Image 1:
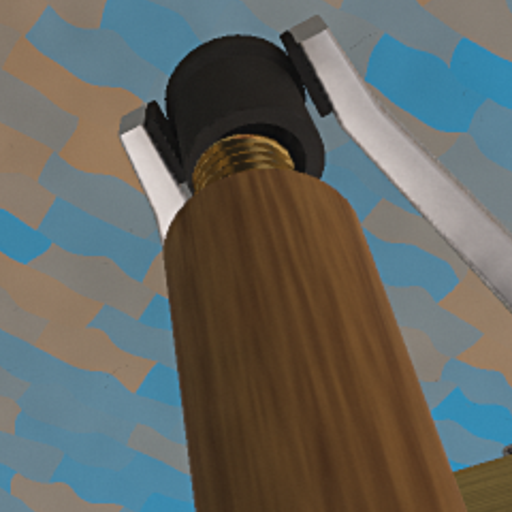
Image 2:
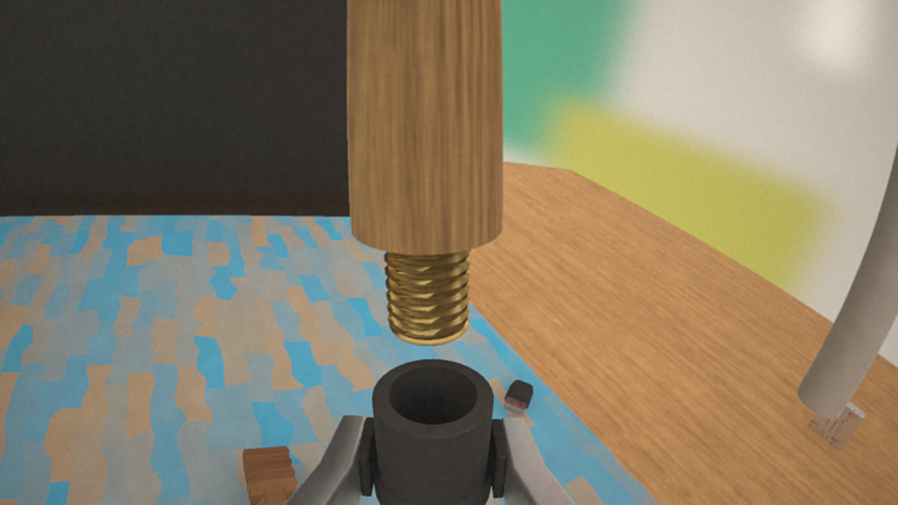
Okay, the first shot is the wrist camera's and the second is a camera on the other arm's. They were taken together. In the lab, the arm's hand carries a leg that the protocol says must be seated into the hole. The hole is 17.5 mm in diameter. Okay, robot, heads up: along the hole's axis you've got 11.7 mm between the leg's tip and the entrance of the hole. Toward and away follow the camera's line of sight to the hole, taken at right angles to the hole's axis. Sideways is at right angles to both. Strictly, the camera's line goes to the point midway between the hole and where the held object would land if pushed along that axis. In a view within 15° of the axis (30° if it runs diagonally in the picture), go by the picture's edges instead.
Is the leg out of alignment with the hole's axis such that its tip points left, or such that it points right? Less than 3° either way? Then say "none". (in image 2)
none

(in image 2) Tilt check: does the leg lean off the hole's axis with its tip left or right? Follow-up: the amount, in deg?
right, 1°

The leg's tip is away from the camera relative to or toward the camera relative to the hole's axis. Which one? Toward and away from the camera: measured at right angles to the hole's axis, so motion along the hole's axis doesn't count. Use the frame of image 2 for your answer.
away

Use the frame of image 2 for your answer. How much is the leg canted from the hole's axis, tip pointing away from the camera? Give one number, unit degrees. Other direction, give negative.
-1

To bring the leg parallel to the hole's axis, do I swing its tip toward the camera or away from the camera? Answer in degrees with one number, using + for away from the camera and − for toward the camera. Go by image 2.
1

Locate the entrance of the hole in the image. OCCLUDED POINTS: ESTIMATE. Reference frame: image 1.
(254, 167)

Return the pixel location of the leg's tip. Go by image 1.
(242, 175)

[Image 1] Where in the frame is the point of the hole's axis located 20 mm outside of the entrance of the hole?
(275, 232)

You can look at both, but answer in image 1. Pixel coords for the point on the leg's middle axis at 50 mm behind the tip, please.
(298, 409)

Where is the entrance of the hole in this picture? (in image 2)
(432, 393)

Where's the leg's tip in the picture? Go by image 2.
(428, 325)

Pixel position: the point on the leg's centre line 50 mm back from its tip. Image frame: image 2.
(424, 55)

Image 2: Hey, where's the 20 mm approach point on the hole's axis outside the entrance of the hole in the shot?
(433, 306)

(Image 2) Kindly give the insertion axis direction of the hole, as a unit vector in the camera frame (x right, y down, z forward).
[-0.02, 0.91, 0.41]

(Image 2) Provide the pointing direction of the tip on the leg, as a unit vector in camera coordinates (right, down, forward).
[0.00, 0.92, 0.40]

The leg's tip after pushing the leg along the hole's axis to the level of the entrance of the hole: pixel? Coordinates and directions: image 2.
(428, 372)

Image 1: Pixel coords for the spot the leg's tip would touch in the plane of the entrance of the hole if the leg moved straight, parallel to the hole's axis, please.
(232, 140)

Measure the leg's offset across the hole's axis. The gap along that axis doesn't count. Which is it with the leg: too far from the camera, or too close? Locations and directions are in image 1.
Too close to the camera, 6.5 mm.

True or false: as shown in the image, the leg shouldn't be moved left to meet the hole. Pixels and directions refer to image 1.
True
